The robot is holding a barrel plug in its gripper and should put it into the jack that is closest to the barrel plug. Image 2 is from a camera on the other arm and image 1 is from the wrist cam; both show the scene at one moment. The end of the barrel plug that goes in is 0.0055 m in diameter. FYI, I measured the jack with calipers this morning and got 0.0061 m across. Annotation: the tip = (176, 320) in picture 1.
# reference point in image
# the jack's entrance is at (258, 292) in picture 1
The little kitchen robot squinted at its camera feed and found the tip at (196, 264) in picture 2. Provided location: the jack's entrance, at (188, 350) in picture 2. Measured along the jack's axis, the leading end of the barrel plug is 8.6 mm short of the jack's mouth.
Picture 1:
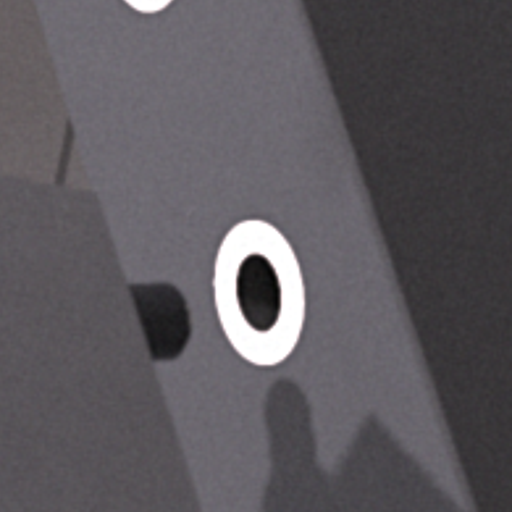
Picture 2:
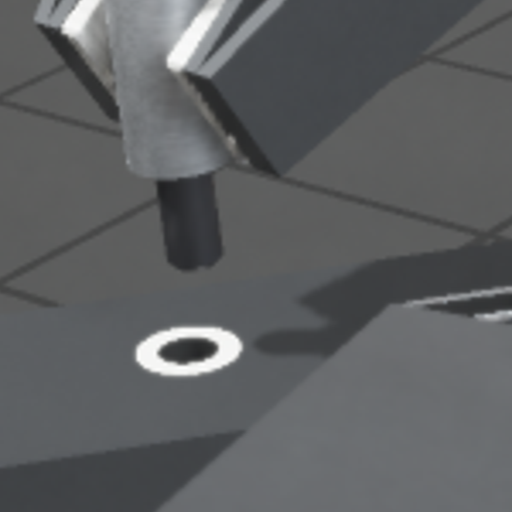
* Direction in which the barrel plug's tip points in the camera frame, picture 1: [0.86, 0.01, 0.52]
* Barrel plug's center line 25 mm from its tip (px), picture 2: (162, 18)
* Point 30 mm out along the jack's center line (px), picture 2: (159, 62)
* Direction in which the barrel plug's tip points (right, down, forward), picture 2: [0.10, 0.90, 0.42]
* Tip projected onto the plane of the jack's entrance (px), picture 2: (203, 343)
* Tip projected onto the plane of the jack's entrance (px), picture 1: (273, 309)

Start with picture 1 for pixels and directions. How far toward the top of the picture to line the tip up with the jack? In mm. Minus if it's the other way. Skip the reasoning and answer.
1

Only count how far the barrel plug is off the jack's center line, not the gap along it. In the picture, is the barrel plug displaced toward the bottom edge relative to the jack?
Yes

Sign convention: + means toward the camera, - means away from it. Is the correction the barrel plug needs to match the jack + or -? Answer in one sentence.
The correction is -.

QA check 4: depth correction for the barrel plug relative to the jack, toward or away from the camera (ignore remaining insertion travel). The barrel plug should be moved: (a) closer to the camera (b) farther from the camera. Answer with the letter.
b

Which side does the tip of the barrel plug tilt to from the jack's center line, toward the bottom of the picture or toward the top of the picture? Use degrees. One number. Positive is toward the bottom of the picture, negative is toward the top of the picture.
3

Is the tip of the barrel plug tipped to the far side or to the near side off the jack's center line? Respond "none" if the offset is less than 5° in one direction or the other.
none

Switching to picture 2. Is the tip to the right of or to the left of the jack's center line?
Right

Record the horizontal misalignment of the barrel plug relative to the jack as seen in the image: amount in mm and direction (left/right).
2 mm right
